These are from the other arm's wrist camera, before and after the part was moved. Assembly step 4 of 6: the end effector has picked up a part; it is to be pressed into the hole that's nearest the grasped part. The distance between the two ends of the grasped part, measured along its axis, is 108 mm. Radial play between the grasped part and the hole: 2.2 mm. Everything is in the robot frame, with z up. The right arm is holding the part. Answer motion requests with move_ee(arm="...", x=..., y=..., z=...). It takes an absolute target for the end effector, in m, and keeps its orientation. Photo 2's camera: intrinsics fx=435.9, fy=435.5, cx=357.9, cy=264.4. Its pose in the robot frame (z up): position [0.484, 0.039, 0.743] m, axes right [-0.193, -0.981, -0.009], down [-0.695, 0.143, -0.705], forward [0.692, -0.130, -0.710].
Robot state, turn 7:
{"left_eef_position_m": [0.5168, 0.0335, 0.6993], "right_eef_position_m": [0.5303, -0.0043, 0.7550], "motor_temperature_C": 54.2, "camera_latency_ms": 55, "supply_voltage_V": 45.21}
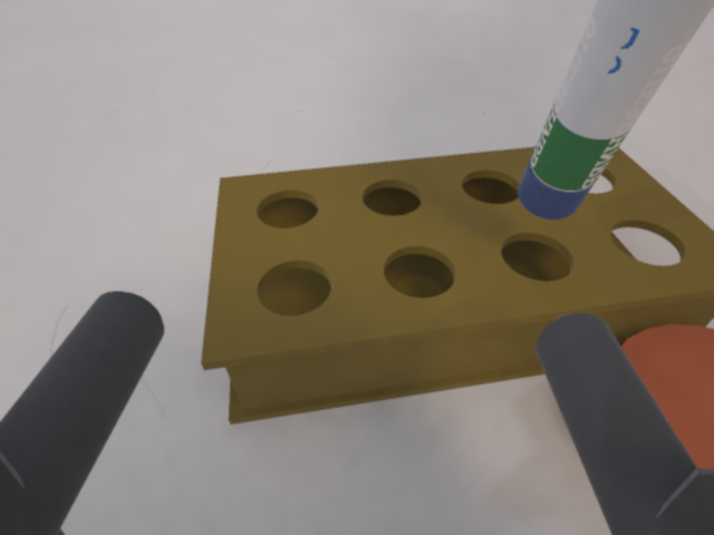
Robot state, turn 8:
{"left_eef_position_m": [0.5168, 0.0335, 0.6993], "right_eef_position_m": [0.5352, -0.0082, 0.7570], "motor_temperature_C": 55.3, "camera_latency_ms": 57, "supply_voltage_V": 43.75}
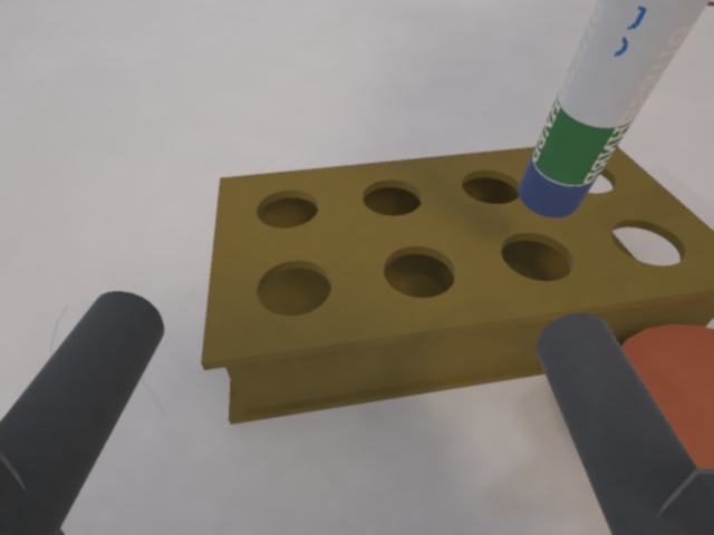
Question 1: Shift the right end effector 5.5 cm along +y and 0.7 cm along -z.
move_ee(arm="right", x=0.5352, y=0.0468, z=0.7500)
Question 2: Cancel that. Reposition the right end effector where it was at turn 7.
move_ee(arm="right", x=0.5303, y=-0.0043, z=0.7550)
